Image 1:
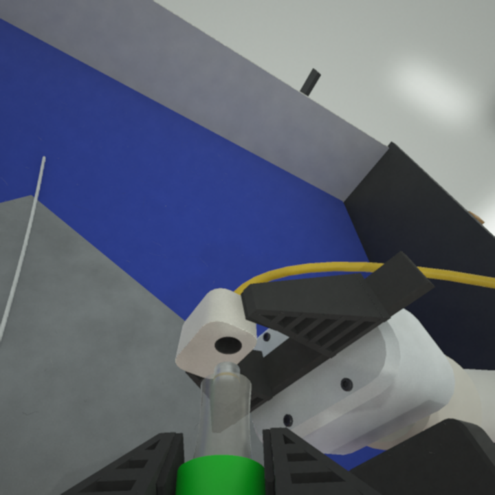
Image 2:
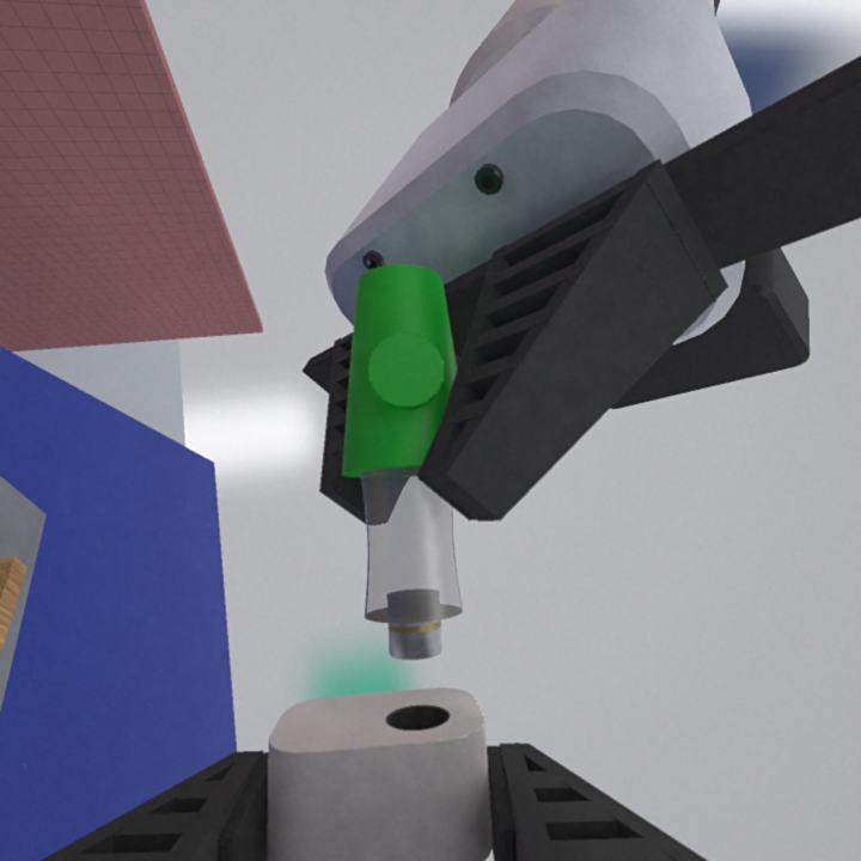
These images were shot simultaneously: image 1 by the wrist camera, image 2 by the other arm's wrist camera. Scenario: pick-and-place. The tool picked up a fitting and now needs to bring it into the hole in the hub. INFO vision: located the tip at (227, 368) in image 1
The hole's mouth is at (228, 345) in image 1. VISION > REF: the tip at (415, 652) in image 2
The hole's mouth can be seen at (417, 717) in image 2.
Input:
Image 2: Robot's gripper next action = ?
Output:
It's lined up and straight, so slide it straight in.
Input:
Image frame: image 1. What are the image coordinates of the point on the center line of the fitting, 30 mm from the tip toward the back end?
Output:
(221, 482)
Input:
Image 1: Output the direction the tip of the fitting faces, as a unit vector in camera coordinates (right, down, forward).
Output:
[-0.02, -0.54, 0.84]
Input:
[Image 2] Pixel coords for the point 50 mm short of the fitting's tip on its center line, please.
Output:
(402, 348)
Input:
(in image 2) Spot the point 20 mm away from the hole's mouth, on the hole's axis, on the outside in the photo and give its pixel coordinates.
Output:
(412, 580)
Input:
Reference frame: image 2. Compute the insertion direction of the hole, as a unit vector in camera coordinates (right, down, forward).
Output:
[0.05, 0.98, -0.19]
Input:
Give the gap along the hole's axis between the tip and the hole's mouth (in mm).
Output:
9.1 mm
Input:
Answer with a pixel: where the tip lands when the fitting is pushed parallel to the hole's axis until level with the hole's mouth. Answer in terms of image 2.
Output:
(418, 716)
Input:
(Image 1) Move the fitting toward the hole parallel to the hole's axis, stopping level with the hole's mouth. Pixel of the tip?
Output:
(228, 345)
